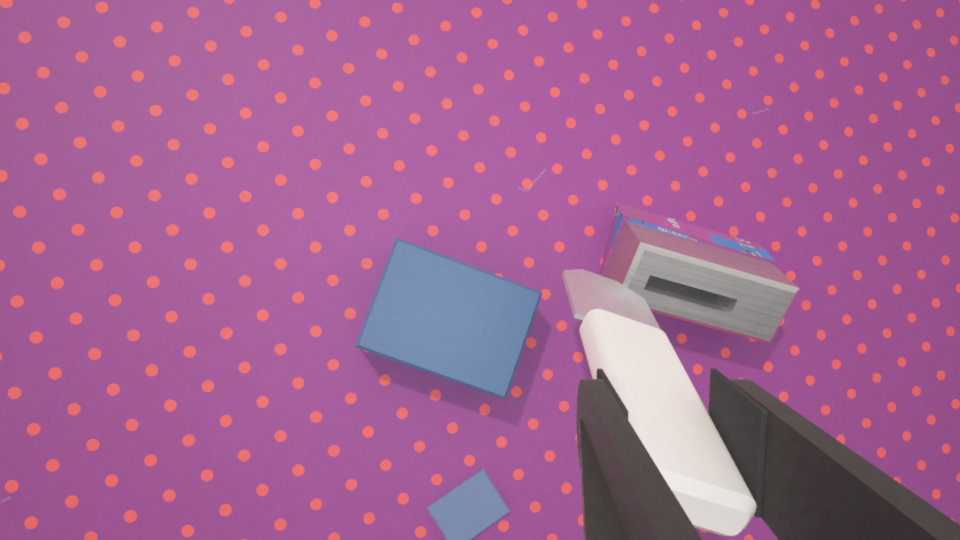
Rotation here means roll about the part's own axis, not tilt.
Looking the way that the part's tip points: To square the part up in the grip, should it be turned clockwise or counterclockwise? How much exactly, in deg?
Counterclockwise, 21°
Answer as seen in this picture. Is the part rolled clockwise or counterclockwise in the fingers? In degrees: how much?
Clockwise, 21°
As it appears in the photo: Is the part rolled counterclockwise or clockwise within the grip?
Clockwise
